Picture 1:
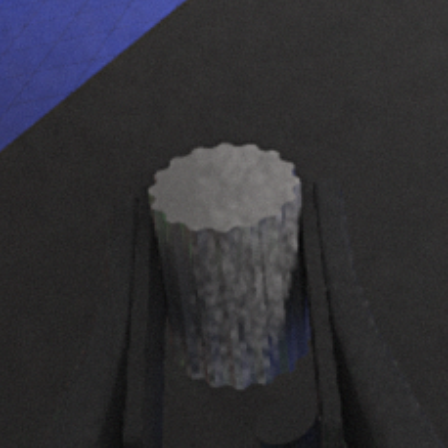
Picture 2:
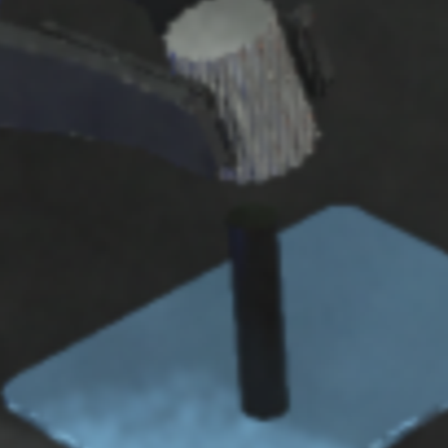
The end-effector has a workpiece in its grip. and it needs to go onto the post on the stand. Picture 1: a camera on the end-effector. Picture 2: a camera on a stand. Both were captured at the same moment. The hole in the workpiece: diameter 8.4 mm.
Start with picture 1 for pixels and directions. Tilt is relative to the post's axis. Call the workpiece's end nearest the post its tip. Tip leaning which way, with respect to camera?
Away from the camera.
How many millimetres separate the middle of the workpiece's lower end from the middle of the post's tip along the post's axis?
12 mm
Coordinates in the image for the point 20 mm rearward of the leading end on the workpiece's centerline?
(226, 208)
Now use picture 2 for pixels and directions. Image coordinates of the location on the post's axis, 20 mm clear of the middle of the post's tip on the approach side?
(245, 103)
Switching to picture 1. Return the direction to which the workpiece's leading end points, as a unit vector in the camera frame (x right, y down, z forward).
[0.09, 0.85, 0.51]
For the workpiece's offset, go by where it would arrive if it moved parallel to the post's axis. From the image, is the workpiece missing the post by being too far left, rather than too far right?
Yes
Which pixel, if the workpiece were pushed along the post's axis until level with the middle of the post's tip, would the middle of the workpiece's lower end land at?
(272, 414)
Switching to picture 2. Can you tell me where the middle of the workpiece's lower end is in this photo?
(264, 147)
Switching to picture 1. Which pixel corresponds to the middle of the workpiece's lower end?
(240, 339)
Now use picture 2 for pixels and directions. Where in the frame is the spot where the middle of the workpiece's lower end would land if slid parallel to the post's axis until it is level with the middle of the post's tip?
(268, 216)
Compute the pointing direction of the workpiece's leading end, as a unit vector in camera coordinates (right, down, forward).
[0.31, 0.85, 0.42]
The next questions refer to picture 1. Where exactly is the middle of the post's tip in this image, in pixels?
(285, 421)
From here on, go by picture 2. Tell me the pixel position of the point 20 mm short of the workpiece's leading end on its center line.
(225, 43)
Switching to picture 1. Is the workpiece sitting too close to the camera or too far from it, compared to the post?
Too far
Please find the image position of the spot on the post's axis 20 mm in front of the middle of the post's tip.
(233, 295)
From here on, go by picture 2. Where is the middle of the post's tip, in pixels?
(252, 216)
